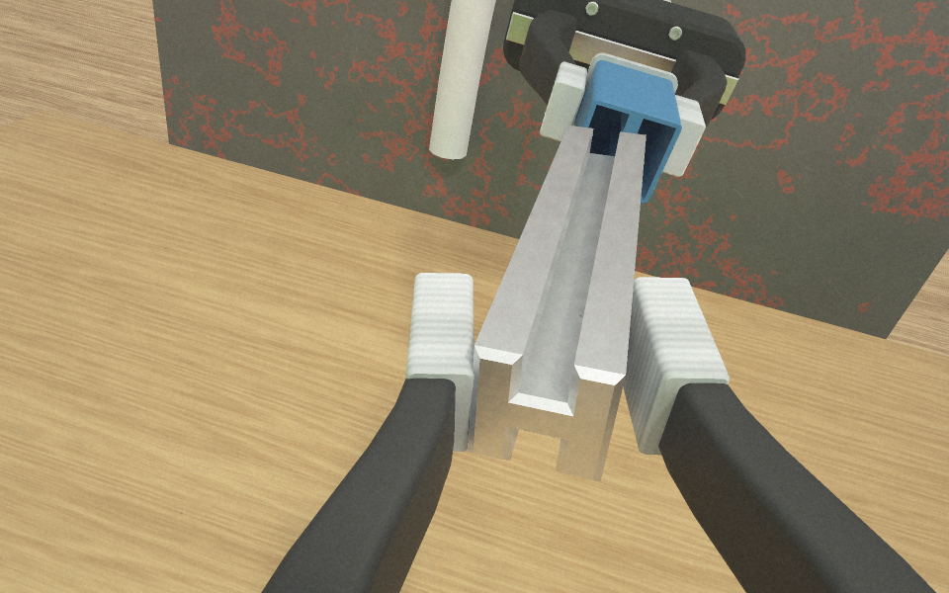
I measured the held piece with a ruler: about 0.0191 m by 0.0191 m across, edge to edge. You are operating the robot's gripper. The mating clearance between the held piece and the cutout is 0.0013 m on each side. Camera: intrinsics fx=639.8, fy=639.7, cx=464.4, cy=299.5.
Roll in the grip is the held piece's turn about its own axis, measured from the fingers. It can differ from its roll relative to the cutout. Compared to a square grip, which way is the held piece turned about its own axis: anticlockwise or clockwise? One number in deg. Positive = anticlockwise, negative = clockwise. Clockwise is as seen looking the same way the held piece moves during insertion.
-1
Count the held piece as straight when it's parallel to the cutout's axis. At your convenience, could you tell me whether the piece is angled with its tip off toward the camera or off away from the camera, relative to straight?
Away
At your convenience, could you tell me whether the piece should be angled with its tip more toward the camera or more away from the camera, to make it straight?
Toward
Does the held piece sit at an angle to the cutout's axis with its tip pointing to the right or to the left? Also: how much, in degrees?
Right, 3°
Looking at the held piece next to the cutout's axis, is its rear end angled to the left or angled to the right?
Left
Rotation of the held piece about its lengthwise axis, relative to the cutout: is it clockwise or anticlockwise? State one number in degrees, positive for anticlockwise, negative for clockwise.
11
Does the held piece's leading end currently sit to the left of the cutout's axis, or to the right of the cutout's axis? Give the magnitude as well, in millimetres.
Left, 5.2 mm
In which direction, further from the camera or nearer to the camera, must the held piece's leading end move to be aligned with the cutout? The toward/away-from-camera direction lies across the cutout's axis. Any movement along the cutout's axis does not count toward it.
Further
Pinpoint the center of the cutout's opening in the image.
(621, 153)
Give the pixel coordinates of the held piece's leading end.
(600, 165)
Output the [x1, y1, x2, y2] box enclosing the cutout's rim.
[571, 107, 675, 197]
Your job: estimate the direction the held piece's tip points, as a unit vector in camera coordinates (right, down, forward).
[0.26, -0.52, 0.82]
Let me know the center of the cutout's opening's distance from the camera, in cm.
18.5 cm
